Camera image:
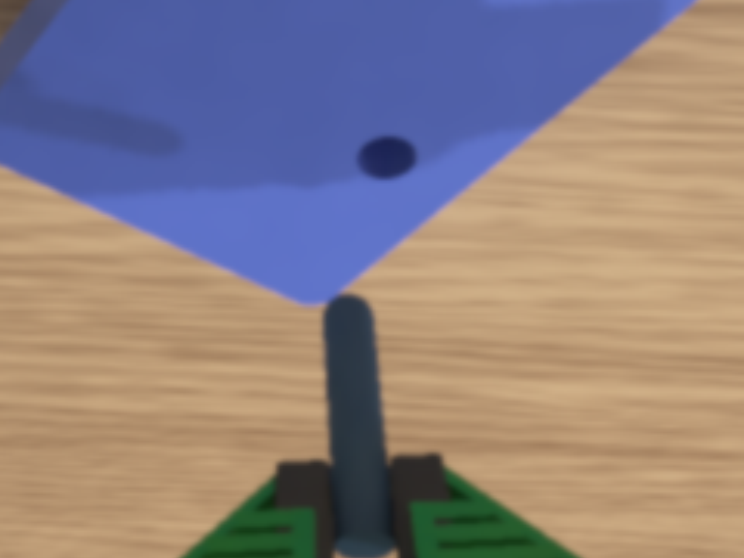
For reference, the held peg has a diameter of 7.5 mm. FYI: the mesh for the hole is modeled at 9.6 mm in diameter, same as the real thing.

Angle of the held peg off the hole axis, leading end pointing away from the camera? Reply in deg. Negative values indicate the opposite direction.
0.0
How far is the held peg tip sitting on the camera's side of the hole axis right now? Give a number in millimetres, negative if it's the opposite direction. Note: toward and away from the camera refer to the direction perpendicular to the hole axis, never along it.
-3.5
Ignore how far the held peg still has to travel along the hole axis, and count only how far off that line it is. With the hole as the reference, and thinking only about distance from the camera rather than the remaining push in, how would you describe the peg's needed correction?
Closer to the camera
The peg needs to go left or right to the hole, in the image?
Right
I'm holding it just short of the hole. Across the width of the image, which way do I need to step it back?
To the right.
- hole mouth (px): (386, 158)
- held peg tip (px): (346, 299)
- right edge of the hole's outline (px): (417, 155)
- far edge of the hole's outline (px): (388, 179)
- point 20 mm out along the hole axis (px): (398, 255)
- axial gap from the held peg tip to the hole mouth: 24.4 mm
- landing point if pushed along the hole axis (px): (337, 178)
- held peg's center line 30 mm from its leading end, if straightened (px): (360, 486)
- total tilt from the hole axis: 0.0°
